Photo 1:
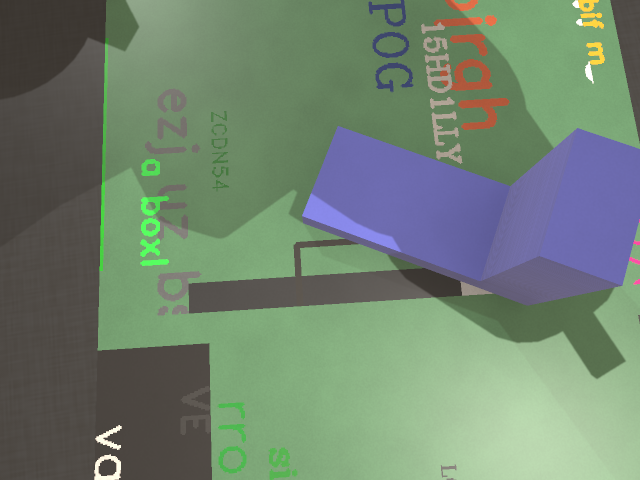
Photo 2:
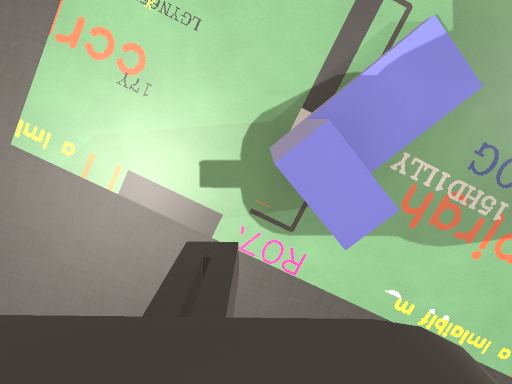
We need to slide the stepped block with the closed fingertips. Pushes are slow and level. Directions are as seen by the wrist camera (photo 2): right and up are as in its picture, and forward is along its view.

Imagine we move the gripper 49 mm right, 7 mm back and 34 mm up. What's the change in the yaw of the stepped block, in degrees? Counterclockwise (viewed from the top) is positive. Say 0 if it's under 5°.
0

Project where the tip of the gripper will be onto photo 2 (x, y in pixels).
(345, 169)
